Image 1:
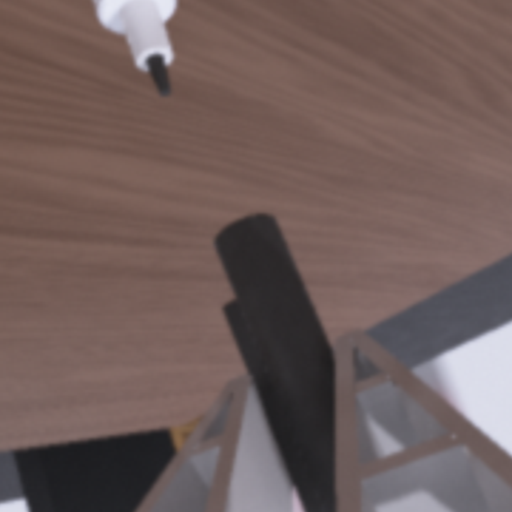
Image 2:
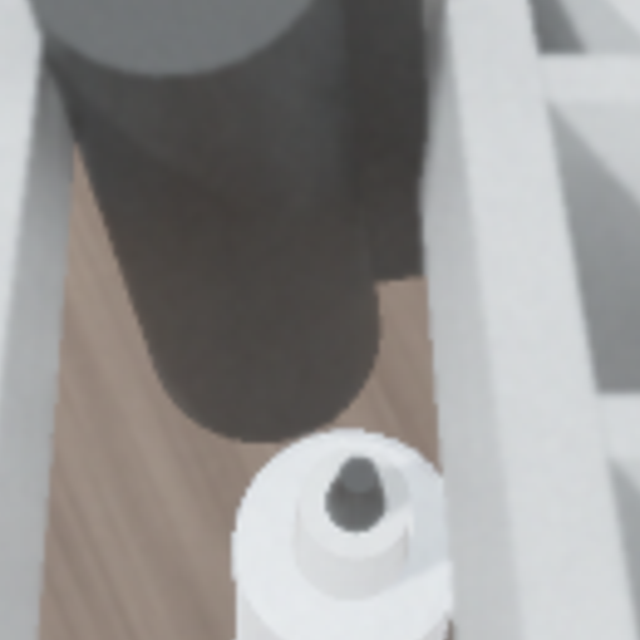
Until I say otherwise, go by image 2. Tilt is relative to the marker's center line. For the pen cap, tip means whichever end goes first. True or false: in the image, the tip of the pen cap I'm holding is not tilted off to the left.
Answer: True
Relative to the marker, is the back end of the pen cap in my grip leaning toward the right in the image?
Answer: No
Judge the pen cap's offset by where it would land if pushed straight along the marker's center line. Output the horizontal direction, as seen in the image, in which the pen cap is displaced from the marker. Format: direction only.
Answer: left
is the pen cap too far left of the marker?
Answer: yes
